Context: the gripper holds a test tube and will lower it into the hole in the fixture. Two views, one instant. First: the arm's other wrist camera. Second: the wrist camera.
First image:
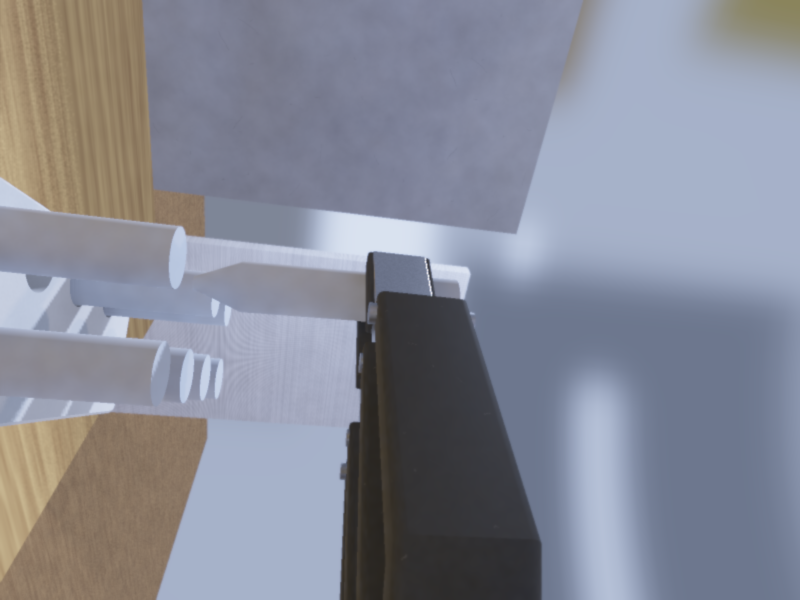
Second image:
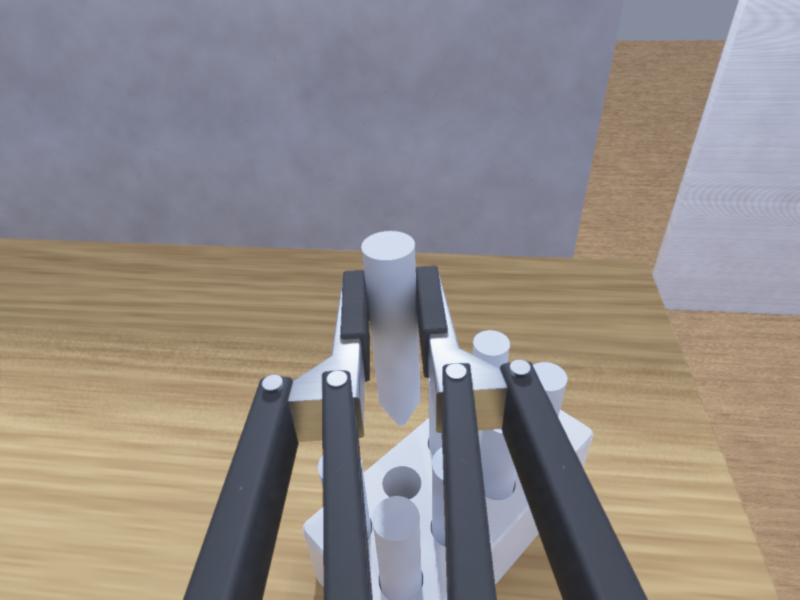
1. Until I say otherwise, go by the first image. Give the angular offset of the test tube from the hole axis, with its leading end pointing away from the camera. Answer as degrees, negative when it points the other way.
0
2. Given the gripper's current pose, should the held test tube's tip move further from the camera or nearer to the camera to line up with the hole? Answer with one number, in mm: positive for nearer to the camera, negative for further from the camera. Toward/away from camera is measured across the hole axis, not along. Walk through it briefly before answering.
The first image: leading end at (193, 282), hole at (41, 263)
The second image: leading end at (401, 421), hole at (401, 483)
Let g be the gap along the axis, d the offset away from the first image's camera, and s the offset downward in the first image
s ≈ 1.0 mm
In the first image it looks 37.1 mm out along the axis: 0.91 g + 0.42 d = 37.1
In the second image it looks 1.2 mm across the axis (right is positive): 0.63 d + 0.78 s = 1.2
Solving: g = 40.5 mm, d = 0.7 mm
Answer: 0.7
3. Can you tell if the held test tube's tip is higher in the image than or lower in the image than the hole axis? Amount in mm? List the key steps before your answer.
Leading end at (193, 282), hole at (41, 263)
Gap along the axis ≈ 40.6 mm
Pushed straight in, it lands at (41, 267)
Its miss has a component of 3.7 px toward the bottom of the picture
Scale that way ≈ 3.61 px/mm
Offset = 3.7 / 3.61 = 1.0 mm
Answer: 1.0 mm lower
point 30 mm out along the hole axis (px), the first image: (154, 275)
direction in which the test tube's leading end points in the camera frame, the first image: [-0.98, -0.08, -0.15]
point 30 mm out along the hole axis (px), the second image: (399, 439)
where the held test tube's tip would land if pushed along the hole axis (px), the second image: (404, 483)
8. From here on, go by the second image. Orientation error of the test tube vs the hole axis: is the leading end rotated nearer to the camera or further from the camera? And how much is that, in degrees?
1 degree nearer
